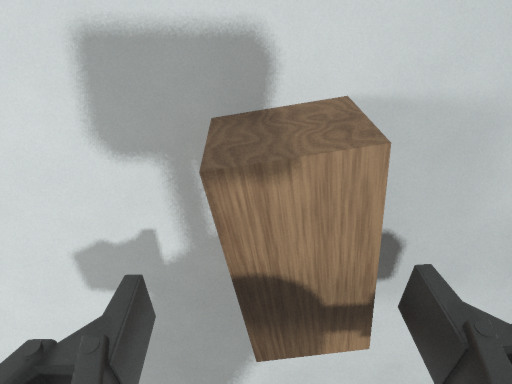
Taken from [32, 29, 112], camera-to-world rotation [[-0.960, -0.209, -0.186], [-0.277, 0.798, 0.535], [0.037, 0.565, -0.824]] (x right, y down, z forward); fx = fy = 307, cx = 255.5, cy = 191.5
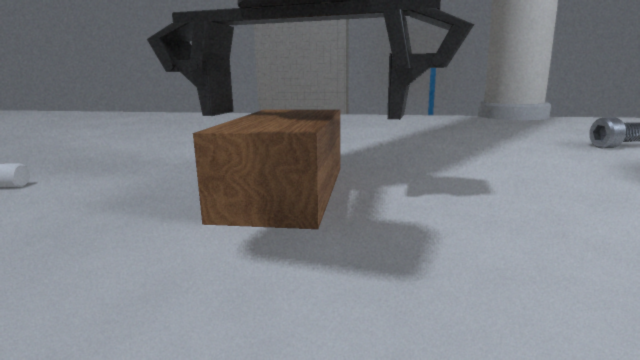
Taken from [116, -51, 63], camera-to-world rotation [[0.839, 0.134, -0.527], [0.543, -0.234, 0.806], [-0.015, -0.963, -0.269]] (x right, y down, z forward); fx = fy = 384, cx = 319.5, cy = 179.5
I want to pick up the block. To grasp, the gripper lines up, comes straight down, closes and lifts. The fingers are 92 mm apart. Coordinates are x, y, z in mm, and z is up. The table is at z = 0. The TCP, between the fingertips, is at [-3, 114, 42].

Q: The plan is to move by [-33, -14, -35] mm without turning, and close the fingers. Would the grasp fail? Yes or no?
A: Yes

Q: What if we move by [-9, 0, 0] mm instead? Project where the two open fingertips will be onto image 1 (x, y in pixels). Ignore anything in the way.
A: [174, 299] and [425, 290]

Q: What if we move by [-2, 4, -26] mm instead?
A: [169, 251] and [378, 244]
